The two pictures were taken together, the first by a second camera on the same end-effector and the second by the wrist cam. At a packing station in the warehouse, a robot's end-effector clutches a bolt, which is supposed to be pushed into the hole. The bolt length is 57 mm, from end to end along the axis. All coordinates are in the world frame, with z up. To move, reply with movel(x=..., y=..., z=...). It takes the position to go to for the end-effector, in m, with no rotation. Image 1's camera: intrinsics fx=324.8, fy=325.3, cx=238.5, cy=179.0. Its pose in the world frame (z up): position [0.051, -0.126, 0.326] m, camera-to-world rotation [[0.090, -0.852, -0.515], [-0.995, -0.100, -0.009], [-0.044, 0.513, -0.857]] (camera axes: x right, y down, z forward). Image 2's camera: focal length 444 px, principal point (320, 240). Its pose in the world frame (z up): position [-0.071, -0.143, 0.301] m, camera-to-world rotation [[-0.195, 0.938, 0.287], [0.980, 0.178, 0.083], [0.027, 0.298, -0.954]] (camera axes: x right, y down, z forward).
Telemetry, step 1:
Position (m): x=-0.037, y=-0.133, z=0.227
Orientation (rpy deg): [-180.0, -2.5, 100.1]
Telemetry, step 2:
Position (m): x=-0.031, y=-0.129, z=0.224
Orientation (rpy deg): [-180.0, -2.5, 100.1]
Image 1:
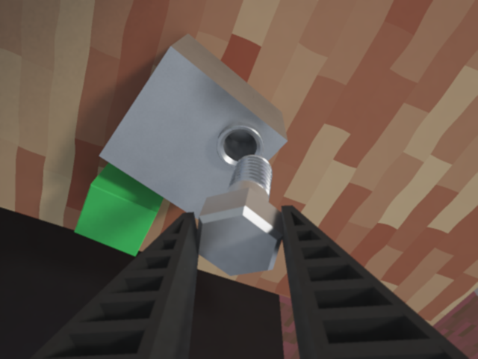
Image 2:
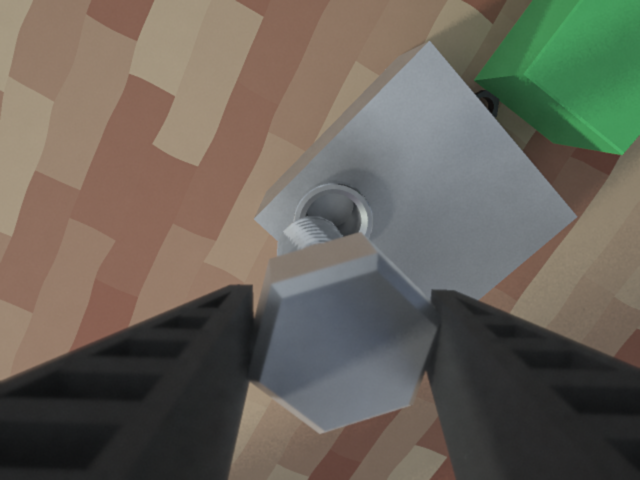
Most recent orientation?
[-180.0, -2.5, 100.1]
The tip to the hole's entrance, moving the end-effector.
movel(x=-0.032, y=-0.121, z=0.196)
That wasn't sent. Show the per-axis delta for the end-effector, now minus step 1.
x=0.006, y=0.004, z=-0.003
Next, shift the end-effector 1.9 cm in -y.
movel(x=-0.031, y=-0.148, z=0.224)
